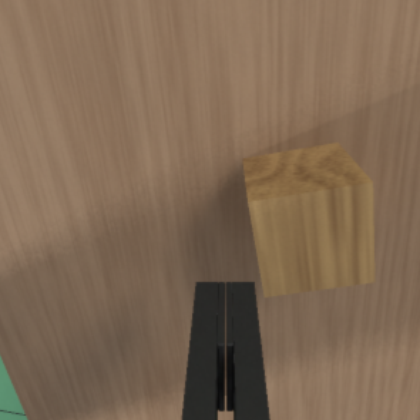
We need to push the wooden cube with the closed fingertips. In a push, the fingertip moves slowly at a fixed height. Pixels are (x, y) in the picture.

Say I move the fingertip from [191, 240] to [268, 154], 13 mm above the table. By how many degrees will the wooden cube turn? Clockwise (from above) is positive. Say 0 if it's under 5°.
34
